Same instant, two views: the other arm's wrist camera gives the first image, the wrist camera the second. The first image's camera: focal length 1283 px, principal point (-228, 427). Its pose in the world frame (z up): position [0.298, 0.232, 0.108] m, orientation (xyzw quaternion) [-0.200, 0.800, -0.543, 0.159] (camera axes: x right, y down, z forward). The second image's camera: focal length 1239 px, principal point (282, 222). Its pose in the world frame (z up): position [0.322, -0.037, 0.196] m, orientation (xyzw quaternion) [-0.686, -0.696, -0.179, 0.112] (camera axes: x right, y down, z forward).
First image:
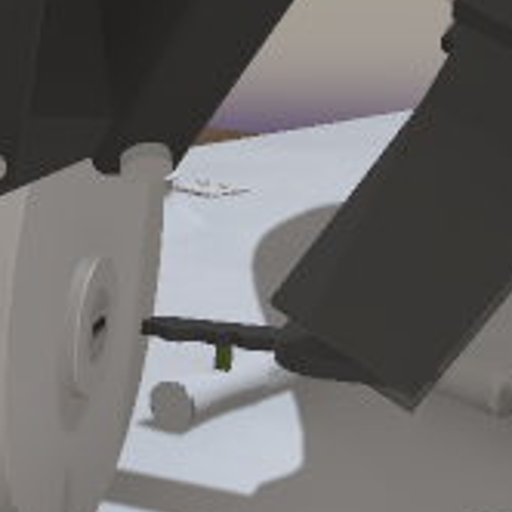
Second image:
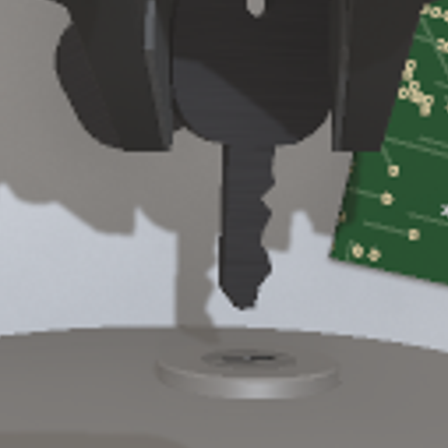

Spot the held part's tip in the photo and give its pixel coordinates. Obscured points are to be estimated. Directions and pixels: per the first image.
(142, 326)
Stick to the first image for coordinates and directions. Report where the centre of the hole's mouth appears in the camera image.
(98, 326)
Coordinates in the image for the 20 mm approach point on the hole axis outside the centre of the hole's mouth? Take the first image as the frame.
(221, 340)
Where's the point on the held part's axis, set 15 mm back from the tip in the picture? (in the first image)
(236, 335)
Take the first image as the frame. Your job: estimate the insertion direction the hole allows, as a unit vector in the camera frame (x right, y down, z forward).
[-0.87, -0.15, 0.47]
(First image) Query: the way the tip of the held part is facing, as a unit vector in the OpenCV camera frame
[-0.87, -0.14, 0.48]
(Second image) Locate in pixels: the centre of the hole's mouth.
(249, 359)
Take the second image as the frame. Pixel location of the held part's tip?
(244, 308)
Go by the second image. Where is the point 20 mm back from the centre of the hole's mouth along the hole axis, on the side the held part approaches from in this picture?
(253, 210)
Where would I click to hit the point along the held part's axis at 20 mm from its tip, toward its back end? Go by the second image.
(249, 157)
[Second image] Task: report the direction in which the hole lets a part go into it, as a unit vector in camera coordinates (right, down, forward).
[-0.03, 1.00, 0.09]
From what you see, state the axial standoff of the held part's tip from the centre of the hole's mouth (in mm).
7.1
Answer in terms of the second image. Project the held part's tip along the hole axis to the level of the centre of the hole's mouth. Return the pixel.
(242, 360)
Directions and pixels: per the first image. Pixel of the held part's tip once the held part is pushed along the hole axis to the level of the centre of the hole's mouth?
(100, 321)
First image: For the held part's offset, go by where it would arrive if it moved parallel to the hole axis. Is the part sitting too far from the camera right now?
Yes
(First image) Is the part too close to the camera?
No.
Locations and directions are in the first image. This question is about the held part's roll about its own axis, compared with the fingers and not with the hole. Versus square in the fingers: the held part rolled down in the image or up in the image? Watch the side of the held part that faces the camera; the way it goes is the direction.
down
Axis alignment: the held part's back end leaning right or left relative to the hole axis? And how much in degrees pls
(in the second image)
0.3° right
